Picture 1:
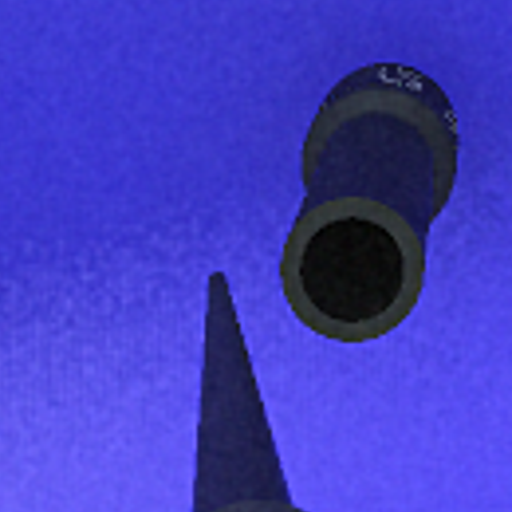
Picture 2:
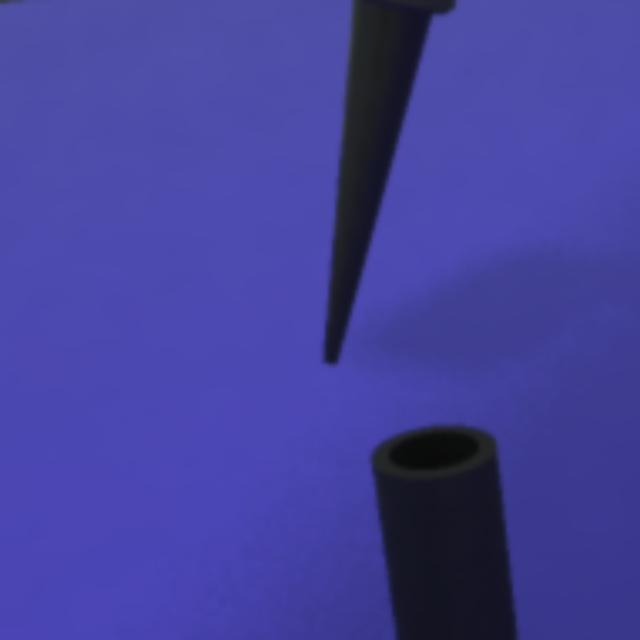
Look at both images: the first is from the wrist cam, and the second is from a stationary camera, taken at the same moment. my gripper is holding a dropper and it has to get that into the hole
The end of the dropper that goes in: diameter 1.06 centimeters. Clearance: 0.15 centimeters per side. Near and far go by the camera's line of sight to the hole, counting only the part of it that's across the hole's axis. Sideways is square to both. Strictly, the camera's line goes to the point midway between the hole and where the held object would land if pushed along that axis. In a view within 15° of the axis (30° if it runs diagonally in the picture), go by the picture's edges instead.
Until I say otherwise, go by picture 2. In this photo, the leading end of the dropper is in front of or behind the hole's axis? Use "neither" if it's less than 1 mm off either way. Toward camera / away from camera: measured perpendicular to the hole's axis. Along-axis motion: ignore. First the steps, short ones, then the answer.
Picture 2: tip at (330, 362), hole at (434, 450)
Picture 1: tip at (217, 280), hole at (352, 269)
Let g be the gap along the axis, d the offset away from picture 2's camera, and s the offset to the right in picture 2
s ≈ -12.9 mm
In picture 2 it looks 14.1 mm out along the axis: 0.91 g + 0.41 d + 0.01 s = 14.1
In picture 1 it looks 4.8 mm out along the axis: 0.3 g - 0.78 d + 0.55 s = 4.8
Solving: g = 19.2 mm, d = -7.9 mm
=> In front
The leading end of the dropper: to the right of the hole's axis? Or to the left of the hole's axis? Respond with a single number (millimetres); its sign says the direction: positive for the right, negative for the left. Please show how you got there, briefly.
Tip at (330, 362), hole at (434, 450)
Gap along the axis ≈ 19.2 mm
Pushed straight in, it lands at (348, 485)
Its miss has a component of 89.4 px to the left
Scale that way ≈ 6.95 px/mm
Offset = 89.4 / 6.95 = 12.9 mm
=> -12.9
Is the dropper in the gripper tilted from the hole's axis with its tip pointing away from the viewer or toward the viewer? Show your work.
If it were straight, the dropper would be seen about 69° from end-on
It's seen about 71° from end-on
Its tail end leans 71 - 69 = 2° away from the viewer, so its tip points toward the viewer
=> Toward
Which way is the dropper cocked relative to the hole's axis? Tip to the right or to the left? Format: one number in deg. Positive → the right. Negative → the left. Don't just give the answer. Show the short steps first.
Tip at (330, 362)
30 mm back along its center line: (366, 153)
If it were straight, that would be at (298, 152)
The difference has a component of 67.3 px to the right
At about 7.68 px/mm, that's 67.3 / 7.68 = 8.8 mm
Its tail end leans asin(8.8 / 30) = 17° that way, so its tip points to the left
=> -17
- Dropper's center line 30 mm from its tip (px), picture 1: (233, 433)
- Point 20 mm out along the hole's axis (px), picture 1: (338, 322)
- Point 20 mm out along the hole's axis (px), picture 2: (418, 325)
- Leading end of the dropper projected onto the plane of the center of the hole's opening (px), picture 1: (241, 233)
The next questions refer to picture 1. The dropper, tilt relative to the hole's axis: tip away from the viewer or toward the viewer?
Toward
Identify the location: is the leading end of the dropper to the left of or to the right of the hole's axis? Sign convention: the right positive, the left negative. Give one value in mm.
-15.1
